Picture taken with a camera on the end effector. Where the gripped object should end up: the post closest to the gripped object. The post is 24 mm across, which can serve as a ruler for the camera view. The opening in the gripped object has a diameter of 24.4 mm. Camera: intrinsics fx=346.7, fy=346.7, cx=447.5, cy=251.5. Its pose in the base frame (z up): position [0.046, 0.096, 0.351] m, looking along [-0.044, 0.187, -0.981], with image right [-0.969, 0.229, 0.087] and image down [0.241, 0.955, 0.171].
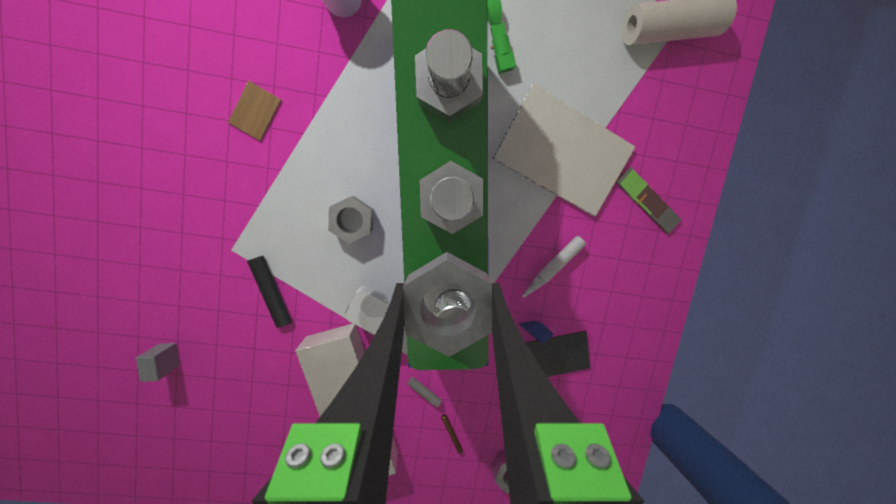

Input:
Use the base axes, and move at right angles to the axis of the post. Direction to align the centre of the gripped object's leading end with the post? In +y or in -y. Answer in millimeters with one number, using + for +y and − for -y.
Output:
23.2
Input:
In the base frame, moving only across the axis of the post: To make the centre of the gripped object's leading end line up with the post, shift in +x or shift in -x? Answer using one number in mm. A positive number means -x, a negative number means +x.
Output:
-1.6
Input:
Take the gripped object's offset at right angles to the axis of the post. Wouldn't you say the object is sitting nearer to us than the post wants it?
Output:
Yes
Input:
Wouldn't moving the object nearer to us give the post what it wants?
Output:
No
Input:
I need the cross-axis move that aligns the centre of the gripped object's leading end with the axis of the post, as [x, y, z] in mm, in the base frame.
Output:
[1.6, 23.2, 0.3]
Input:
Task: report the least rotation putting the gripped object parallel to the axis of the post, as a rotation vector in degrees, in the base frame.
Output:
[0, 0, 0]
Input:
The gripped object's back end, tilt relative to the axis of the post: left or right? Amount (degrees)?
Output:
0°
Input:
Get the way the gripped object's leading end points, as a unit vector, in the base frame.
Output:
[-0.09, 0.02, -1.00]
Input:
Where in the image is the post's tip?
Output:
(454, 325)
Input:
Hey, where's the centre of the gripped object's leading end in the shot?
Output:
(448, 295)
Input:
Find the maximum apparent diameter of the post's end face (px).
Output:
39 px
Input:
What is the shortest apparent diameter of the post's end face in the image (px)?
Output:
36 px
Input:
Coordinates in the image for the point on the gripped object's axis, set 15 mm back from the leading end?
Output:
(448, 305)
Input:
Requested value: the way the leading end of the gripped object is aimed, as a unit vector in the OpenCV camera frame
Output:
[0.00, -0.17, 0.98]
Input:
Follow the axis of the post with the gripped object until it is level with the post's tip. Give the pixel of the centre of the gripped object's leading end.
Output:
(448, 285)
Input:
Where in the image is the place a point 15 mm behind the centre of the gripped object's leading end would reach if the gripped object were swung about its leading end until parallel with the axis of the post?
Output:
(448, 305)
